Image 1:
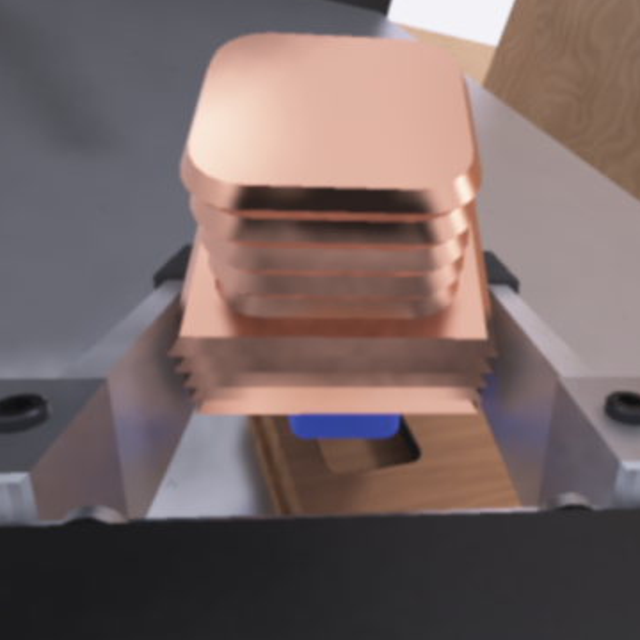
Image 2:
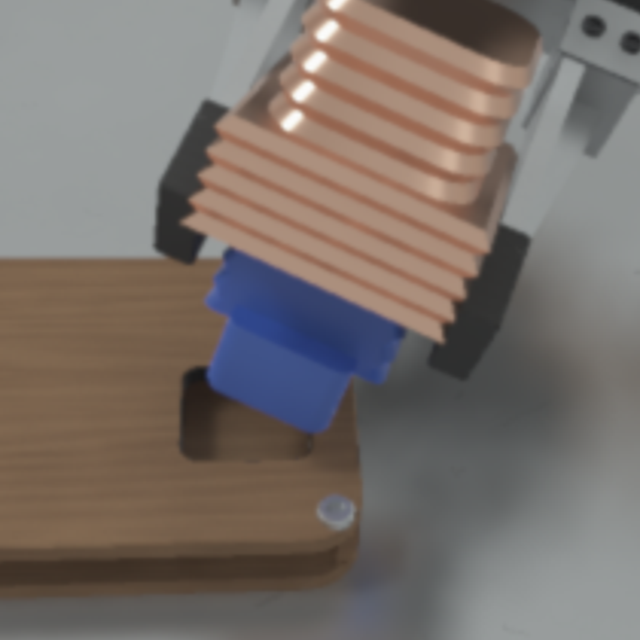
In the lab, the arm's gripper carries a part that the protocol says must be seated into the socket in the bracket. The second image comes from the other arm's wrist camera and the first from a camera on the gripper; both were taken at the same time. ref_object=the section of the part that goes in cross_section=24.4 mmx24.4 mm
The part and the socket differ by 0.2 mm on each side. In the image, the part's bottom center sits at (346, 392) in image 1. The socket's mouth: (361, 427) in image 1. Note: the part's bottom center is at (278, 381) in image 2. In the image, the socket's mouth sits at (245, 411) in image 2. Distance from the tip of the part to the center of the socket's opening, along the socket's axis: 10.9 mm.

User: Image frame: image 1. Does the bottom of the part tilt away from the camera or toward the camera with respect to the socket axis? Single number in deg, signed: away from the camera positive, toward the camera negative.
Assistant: 20
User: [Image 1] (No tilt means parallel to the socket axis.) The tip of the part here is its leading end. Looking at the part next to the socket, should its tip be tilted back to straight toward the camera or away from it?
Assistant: Its tip should be tilted back toward the camera.
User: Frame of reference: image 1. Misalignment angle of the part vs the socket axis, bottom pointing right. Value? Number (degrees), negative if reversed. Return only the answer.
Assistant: 9
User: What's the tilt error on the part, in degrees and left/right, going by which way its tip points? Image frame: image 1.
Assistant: 9° right
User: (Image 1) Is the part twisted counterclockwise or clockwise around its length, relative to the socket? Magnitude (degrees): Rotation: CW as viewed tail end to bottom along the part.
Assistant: clockwise, 19°
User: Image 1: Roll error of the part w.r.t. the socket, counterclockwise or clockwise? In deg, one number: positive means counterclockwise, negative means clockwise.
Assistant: -19
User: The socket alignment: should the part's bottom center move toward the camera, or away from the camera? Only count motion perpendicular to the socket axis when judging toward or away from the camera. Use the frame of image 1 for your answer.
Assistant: away
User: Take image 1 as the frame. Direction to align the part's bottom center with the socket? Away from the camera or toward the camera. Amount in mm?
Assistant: away, 1.7 mm
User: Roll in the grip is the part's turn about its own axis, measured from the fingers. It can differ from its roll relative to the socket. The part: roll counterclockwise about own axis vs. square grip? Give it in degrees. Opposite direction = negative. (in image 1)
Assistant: -1
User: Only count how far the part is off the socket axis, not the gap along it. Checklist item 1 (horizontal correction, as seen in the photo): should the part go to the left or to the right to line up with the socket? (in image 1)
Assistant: Right
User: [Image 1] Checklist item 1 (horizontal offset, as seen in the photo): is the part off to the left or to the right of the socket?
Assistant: Left
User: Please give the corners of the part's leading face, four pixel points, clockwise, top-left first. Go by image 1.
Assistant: (300, 351), (393, 351), (396, 437), (293, 438)
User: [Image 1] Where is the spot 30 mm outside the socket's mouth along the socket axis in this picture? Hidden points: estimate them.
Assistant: (396, 338)
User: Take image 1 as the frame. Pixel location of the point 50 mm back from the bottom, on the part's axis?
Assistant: (341, 249)
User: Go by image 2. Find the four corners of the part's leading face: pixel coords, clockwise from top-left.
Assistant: (240, 329), (346, 377), (319, 437), (204, 385)
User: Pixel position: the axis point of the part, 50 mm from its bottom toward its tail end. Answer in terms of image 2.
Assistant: (374, 155)
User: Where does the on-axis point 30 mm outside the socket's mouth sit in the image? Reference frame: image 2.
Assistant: (244, 299)
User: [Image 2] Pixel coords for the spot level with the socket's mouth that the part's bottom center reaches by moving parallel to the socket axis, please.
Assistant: (277, 419)
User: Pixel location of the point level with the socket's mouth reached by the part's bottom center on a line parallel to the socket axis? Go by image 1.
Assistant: (335, 423)
